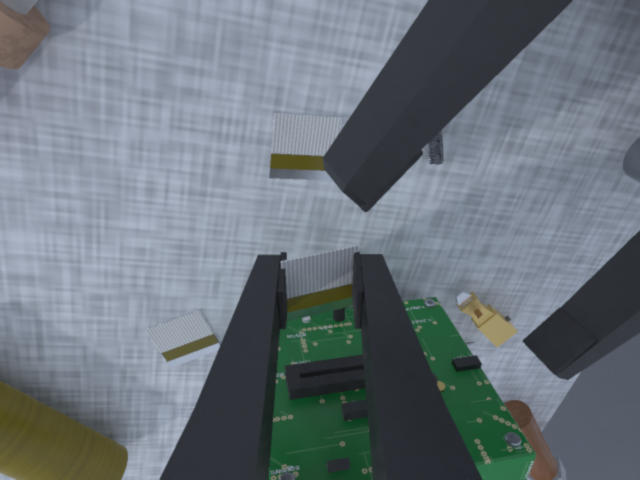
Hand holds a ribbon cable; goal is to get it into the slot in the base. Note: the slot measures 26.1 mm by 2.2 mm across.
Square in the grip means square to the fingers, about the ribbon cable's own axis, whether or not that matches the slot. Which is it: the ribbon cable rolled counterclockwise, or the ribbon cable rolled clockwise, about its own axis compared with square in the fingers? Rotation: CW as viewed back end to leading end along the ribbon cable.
counterclockwise
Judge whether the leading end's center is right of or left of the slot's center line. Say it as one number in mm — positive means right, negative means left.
-5.7
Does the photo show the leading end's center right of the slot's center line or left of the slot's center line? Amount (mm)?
left, 5.7 mm
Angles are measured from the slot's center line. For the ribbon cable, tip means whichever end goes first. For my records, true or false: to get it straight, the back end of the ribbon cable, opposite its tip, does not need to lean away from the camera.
False
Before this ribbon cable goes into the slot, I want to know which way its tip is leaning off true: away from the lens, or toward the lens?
Away from the lens
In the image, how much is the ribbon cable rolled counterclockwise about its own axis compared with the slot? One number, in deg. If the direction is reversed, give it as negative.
7.7
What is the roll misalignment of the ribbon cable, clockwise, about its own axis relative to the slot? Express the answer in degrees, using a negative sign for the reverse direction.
-7.7
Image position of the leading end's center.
(320, 312)
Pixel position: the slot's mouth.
(335, 370)
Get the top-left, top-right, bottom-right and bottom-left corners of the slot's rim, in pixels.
(299, 373), (369, 363), (371, 367), (300, 377)
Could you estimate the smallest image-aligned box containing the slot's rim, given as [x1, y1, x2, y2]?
[299, 363, 371, 377]
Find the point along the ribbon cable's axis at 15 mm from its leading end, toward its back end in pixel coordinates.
(320, 278)
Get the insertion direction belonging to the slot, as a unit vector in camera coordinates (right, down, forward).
[-0.01, 0.85, 0.53]
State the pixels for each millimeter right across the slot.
2.8
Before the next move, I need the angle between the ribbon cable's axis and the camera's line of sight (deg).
45.3°
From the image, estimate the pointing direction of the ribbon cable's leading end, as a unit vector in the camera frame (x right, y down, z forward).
[0.00, 0.81, 0.59]
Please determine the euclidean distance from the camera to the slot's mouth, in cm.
18.4 cm
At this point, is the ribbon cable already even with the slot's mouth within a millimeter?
no
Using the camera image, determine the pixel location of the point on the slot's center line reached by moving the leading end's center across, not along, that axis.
(337, 313)
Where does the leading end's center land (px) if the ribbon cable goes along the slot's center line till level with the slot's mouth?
(319, 369)
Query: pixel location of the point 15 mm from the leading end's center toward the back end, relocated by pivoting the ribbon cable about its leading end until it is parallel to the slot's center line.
(321, 276)
